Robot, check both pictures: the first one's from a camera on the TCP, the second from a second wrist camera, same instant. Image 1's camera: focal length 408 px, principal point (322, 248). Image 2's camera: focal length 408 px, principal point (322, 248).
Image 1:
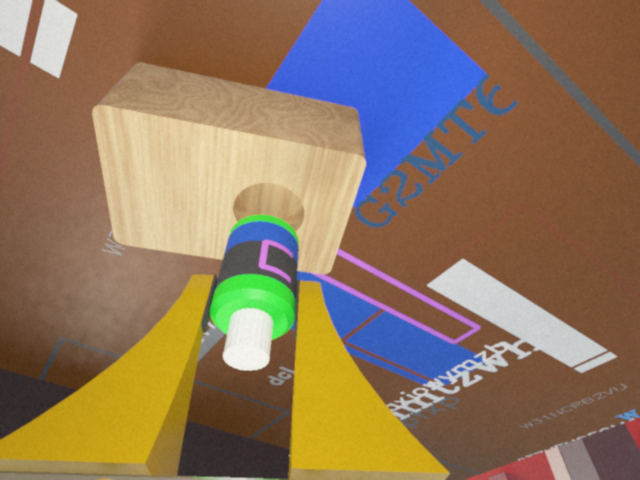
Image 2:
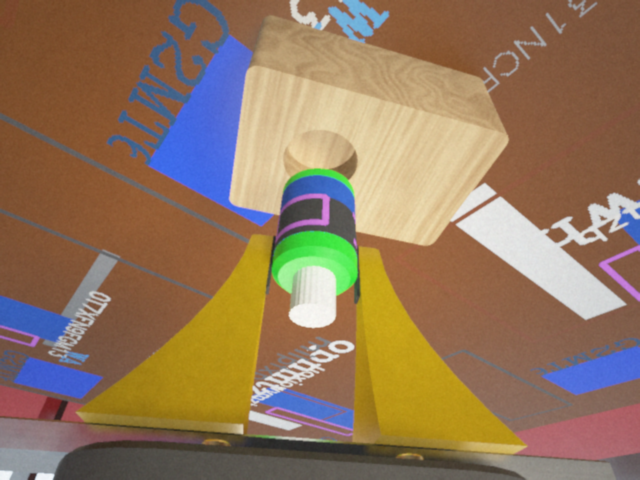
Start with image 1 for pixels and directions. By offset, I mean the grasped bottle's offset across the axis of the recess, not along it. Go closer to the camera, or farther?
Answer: Farther.
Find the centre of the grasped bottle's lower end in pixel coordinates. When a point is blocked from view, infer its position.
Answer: (264, 238)
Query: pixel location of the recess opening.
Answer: (269, 212)
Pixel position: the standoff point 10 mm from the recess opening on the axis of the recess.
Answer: (266, 229)
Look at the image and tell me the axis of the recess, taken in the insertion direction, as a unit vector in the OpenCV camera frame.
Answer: [0.00, -0.68, 0.73]
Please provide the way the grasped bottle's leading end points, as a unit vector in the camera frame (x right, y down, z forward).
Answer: [0.00, -0.68, 0.73]
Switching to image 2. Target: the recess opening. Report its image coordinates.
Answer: (320, 162)
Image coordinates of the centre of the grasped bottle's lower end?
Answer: (318, 192)
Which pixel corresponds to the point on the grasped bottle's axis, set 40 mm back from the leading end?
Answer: (313, 289)
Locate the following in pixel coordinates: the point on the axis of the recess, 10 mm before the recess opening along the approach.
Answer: (319, 180)
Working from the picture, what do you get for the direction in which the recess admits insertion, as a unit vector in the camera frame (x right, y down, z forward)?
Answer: [0.03, -0.76, 0.65]
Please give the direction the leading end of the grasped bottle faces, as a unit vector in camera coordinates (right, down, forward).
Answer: [0.03, -0.76, 0.65]
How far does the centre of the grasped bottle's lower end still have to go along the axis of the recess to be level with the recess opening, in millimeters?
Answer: 16 mm
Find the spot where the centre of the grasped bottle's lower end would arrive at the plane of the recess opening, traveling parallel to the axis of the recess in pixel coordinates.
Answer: (320, 163)
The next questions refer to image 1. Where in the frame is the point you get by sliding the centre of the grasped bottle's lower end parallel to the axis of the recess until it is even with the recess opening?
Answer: (268, 211)
